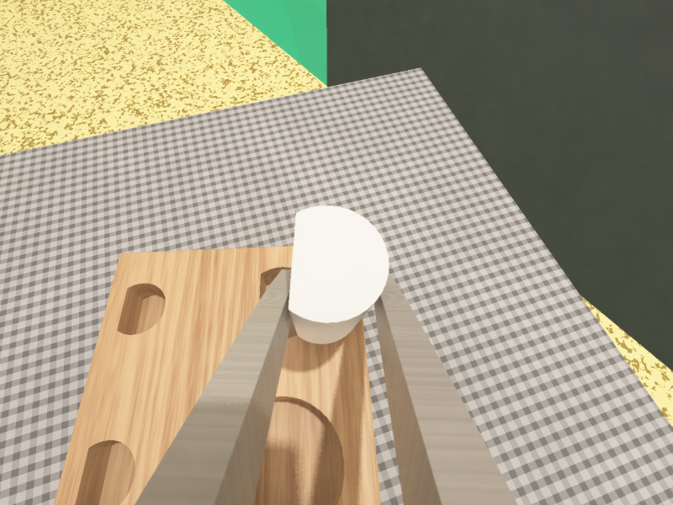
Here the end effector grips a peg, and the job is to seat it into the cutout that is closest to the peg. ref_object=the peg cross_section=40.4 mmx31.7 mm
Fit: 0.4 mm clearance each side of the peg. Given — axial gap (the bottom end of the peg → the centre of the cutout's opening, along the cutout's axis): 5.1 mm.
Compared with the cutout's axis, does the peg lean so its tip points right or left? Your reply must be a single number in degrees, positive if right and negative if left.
-1
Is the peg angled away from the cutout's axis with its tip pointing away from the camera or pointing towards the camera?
Away
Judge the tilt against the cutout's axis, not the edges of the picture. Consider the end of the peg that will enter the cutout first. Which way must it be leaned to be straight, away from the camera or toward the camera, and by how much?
Toward the camera, 8°
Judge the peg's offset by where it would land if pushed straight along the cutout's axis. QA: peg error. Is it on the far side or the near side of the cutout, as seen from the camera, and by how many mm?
Near side, 8.7 mm
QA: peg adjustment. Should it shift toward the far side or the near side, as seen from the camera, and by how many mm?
Far side, 8.7 mm
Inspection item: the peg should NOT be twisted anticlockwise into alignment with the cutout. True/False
False
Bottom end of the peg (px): (322, 304)
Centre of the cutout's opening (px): (281, 301)
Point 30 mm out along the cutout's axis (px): (273, 279)
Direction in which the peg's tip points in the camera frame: [-0.05, 0.34, 0.94]
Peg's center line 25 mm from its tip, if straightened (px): (320, 286)
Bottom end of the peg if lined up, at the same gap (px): (280, 298)
